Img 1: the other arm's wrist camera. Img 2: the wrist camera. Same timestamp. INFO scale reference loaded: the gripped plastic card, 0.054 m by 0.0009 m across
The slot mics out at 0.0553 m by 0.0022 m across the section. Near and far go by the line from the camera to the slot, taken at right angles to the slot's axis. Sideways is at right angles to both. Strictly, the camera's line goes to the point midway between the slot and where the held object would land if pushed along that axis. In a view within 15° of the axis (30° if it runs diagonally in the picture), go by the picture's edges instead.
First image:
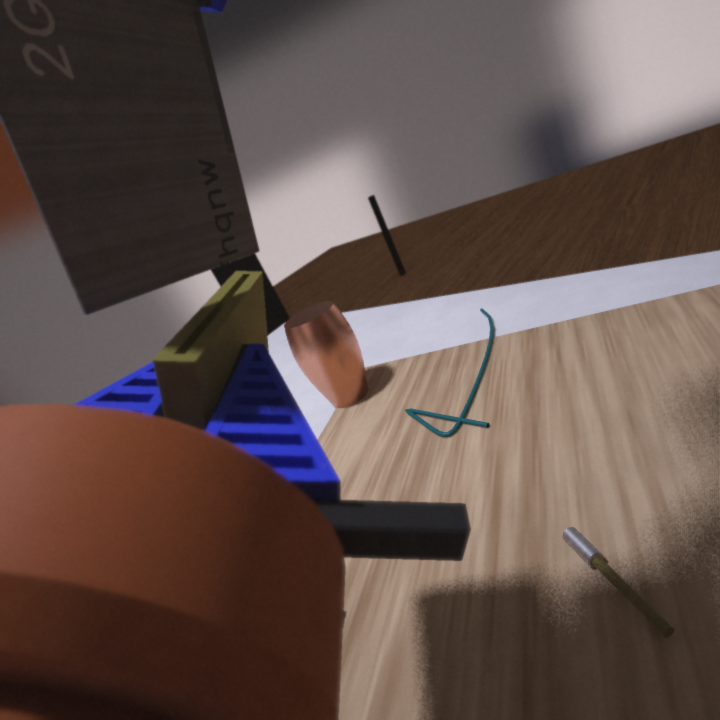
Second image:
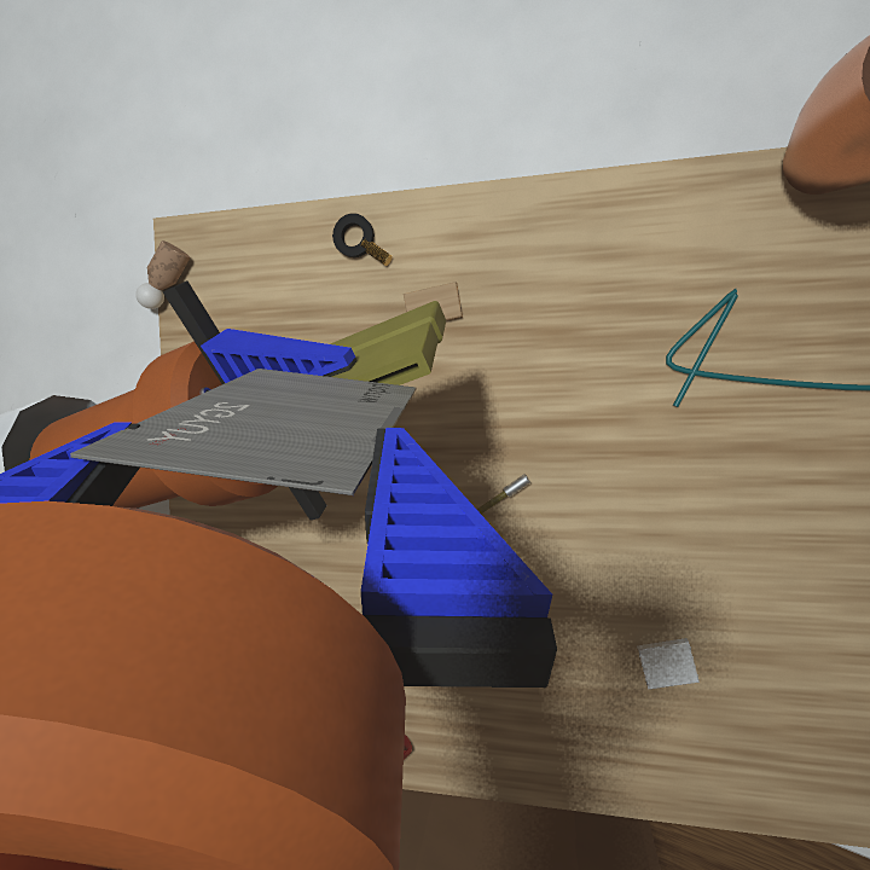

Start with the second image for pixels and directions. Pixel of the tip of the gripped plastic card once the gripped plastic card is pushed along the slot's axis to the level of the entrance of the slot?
[341, 371]
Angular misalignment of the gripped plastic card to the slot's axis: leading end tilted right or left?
right
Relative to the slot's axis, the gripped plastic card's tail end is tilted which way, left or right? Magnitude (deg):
left, 7 deg
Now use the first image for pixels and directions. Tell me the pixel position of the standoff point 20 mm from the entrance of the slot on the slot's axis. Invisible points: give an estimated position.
[209, 224]
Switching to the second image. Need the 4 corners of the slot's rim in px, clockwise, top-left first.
[280, 415], [416, 362], [419, 368], [283, 420]
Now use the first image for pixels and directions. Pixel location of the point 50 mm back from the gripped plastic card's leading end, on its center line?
[112, 40]
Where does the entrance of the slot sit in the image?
[220, 305]
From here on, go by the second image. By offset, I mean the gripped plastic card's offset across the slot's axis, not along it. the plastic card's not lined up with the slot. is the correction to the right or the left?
to the right
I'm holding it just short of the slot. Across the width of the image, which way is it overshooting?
To the left.
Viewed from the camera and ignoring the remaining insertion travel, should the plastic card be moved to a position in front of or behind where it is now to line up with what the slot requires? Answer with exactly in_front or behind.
behind
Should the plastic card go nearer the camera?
No
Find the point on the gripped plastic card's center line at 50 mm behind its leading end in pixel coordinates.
[281, 420]
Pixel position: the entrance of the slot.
[347, 392]
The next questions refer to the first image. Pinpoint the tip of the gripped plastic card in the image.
[188, 277]
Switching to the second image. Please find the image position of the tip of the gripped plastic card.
[336, 378]
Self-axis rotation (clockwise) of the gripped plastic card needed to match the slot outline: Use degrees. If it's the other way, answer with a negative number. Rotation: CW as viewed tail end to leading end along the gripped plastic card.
-28
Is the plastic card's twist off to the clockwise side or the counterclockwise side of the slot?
clockwise
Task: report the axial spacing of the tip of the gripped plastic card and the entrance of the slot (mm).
6 mm
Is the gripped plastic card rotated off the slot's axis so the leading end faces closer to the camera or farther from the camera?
farther
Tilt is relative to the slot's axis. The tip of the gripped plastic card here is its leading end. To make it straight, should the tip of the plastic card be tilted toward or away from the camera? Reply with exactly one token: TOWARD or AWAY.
TOWARD
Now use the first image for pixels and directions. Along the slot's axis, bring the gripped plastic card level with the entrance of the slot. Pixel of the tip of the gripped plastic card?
[192, 302]
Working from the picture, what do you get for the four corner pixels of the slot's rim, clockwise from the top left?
[243, 274], [250, 274], [185, 353], [174, 353]
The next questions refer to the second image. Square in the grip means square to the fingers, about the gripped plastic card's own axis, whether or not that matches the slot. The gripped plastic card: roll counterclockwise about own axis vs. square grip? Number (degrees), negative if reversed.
-4
